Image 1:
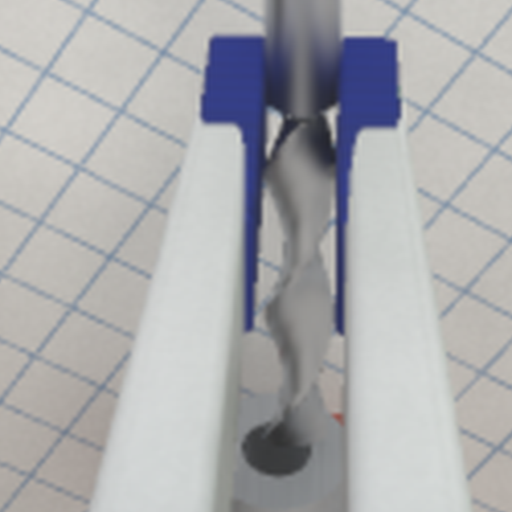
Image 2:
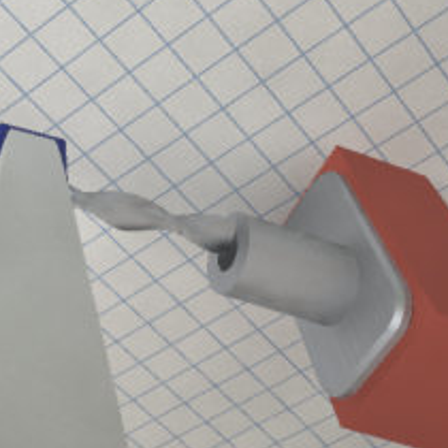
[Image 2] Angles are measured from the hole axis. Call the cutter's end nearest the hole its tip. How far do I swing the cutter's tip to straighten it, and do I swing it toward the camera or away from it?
2°, away from the camera

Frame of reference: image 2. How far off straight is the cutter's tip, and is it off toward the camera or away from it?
2°, toward the camera

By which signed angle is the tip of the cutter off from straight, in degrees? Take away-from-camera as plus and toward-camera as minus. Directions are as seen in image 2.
-2°

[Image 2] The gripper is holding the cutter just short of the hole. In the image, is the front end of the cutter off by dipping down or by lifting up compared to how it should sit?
up

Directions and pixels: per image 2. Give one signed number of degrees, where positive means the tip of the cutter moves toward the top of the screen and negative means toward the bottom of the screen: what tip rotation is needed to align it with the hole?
-3

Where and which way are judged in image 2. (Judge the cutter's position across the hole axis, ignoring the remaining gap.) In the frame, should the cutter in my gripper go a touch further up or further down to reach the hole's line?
down
